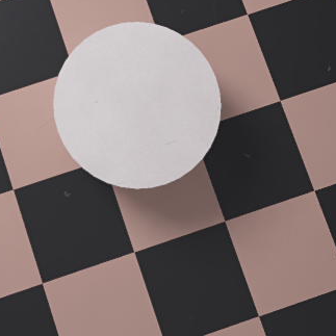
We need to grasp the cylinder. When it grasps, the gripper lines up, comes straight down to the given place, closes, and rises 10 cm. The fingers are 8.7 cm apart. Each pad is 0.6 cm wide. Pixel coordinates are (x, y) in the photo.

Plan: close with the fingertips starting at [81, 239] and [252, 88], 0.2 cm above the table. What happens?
A finger catches its edge, and pushes it aside.
